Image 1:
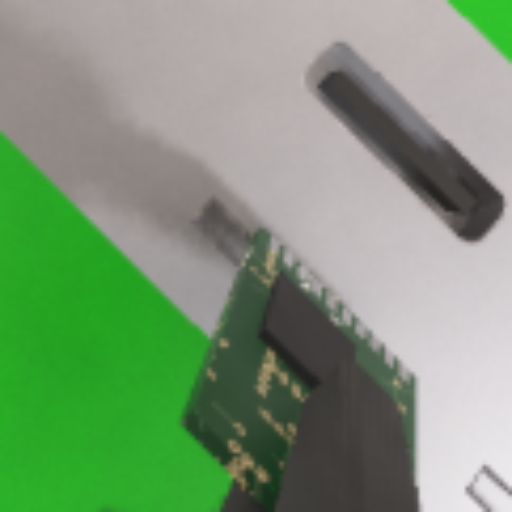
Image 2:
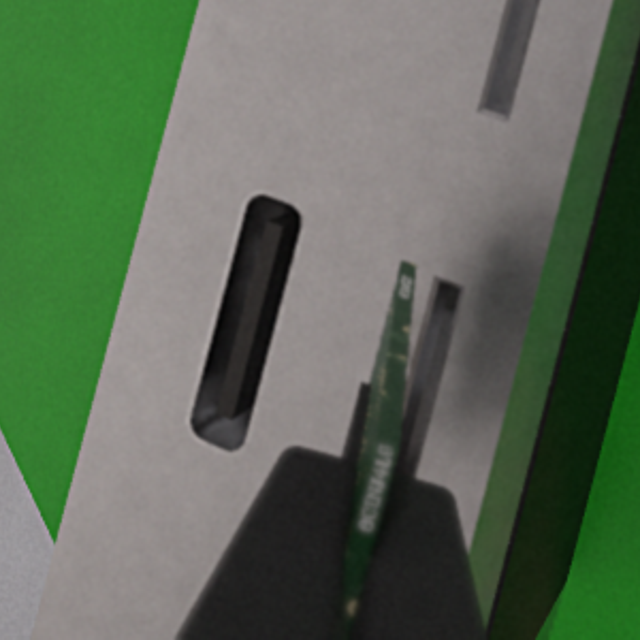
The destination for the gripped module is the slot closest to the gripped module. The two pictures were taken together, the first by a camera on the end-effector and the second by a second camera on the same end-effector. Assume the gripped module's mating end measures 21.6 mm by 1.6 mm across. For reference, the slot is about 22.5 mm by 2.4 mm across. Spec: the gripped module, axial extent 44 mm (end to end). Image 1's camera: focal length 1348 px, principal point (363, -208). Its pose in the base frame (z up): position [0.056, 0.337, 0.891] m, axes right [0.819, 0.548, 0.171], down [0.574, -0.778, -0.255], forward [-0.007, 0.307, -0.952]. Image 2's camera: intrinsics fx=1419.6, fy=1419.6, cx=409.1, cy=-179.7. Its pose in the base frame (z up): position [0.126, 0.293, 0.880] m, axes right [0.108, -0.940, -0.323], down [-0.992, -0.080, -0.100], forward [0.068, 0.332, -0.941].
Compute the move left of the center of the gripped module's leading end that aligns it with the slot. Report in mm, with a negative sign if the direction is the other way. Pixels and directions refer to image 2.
-1

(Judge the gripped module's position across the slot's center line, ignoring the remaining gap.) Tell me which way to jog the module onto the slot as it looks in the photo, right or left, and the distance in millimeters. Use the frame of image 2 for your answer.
Right, 1 millimeter

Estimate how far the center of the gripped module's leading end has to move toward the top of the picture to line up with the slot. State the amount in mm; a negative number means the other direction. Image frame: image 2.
-5

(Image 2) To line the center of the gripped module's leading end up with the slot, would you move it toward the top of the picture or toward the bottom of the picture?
Down

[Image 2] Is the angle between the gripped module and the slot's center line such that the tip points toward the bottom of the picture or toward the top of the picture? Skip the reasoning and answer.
Up

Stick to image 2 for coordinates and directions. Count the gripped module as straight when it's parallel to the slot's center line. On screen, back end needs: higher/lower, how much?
Higher, 4°

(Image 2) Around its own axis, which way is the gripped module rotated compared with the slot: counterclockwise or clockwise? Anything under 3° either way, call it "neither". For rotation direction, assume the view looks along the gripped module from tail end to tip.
neither
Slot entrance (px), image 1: (279, 284)
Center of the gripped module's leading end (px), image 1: (333, 305)
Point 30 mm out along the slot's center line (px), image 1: (318, 316)
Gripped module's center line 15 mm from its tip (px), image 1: (324, 363)
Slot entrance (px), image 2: (420, 392)
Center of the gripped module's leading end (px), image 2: (380, 370)
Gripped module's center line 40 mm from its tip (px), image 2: (349, 577)
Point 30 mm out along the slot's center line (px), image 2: (305, 494)
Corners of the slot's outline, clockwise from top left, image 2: (437, 281), (459, 290), (403, 504), (381, 495)
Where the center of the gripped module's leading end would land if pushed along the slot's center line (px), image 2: (411, 346)
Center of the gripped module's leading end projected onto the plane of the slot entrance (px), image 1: (320, 296)

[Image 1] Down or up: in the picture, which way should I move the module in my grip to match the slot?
up

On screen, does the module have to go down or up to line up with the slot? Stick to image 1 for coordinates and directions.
Up
